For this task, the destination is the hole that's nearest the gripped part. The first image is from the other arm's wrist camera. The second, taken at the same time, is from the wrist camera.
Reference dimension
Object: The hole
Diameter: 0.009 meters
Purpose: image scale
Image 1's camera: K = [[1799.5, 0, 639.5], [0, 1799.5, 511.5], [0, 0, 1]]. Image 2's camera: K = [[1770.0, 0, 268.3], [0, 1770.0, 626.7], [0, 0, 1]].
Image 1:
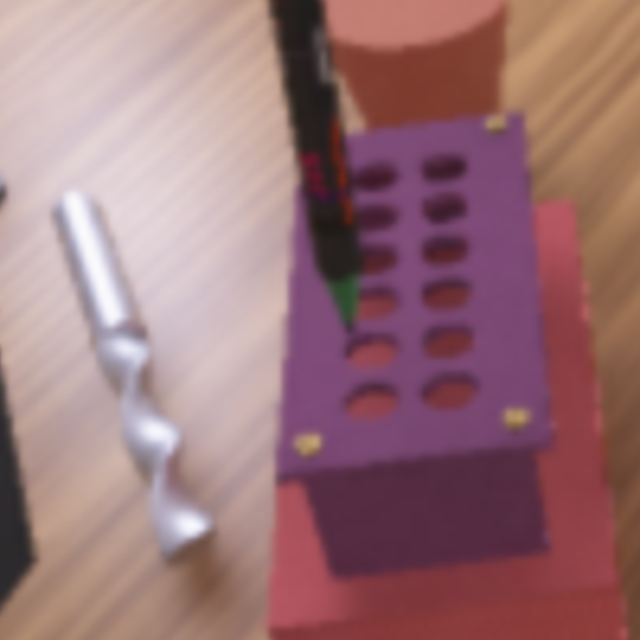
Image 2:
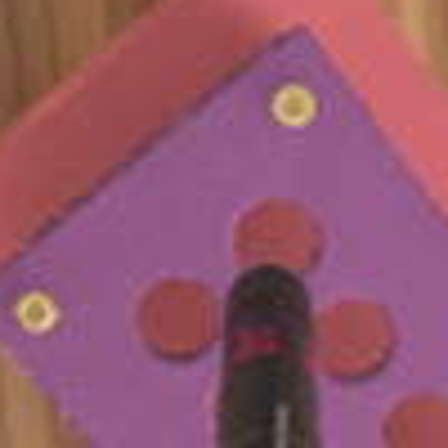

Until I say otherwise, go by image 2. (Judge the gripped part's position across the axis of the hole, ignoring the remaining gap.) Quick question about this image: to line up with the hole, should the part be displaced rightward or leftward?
It should be displaced rightward.
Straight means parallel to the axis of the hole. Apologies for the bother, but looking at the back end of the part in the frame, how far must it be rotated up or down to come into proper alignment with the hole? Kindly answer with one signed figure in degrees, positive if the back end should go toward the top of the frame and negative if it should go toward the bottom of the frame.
+4°
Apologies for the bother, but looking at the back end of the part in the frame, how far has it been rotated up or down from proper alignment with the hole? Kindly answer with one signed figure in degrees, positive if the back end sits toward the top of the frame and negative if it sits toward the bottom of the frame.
-4°
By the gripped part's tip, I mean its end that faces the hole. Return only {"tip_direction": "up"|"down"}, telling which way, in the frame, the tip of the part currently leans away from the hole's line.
{"tip_direction": "up"}
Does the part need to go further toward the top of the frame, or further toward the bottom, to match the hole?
Further toward the bottom
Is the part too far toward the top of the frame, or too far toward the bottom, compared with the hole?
Too far toward the top
